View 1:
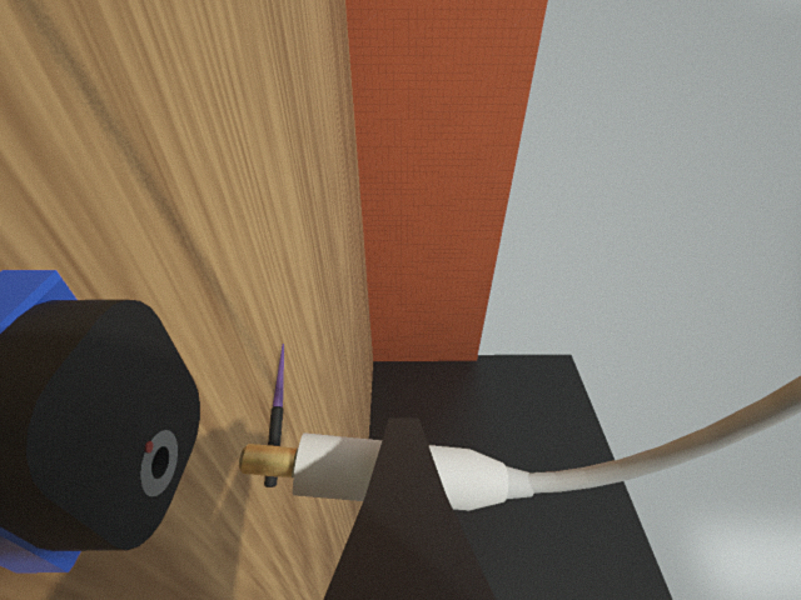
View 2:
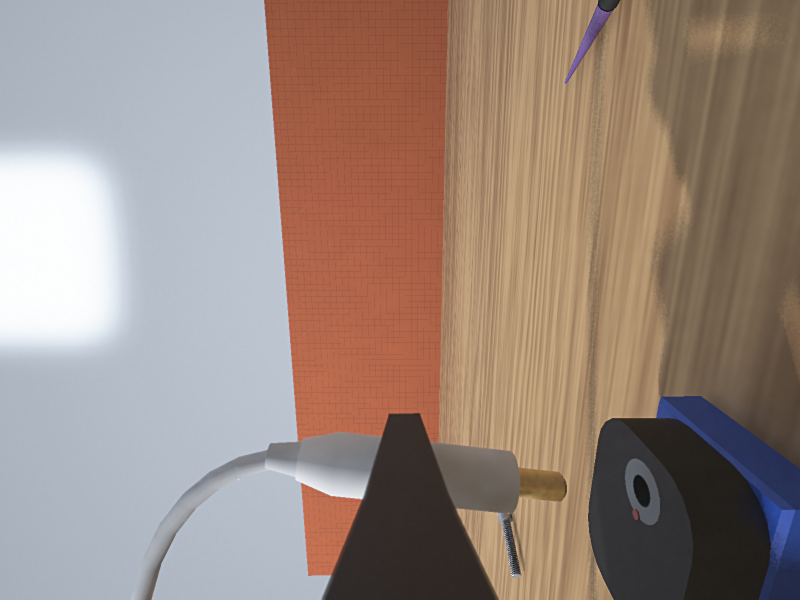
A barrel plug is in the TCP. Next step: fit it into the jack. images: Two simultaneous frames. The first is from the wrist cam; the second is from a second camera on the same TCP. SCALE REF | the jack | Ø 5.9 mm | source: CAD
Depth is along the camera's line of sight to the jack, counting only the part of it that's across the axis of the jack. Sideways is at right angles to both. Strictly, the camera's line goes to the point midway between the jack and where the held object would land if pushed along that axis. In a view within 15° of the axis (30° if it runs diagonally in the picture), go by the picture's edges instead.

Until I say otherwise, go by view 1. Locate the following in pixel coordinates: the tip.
(242, 458)
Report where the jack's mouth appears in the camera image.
(160, 462)
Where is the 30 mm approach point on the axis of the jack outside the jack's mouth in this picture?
(316, 461)
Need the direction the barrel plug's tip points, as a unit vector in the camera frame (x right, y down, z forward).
[-0.99, -0.13, -0.08]
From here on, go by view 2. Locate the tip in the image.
(562, 487)
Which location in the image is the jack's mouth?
(641, 490)
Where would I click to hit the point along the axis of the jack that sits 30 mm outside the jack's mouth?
(490, 491)
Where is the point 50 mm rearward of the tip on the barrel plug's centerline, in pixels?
(312, 460)
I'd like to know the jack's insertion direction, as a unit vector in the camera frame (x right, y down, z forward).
[1.00, 0.00, 0.00]
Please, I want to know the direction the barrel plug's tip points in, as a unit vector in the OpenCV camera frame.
[0.99, 0.13, 0.07]
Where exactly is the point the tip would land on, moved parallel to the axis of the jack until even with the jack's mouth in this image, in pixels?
(639, 486)
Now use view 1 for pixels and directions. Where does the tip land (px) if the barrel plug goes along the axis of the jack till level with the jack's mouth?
(162, 458)
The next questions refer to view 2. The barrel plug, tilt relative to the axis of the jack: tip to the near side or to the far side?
Far side
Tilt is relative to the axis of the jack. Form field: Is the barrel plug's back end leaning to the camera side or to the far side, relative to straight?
The back end leans 7° to the camera side.
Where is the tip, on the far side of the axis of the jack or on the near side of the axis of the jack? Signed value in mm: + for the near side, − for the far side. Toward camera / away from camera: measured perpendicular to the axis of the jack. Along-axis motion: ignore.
-0.5
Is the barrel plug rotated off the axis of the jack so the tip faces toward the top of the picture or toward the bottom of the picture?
Down
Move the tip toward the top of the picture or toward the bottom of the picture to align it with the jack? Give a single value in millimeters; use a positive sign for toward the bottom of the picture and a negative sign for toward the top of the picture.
0.8
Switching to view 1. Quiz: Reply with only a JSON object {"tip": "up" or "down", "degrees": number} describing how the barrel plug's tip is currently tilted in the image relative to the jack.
{"tip": "up", "degrees": 5}
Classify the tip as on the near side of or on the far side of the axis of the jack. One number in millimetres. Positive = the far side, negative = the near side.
0.6
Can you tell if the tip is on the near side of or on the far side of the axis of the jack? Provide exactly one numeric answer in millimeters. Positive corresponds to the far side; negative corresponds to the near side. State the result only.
0.6
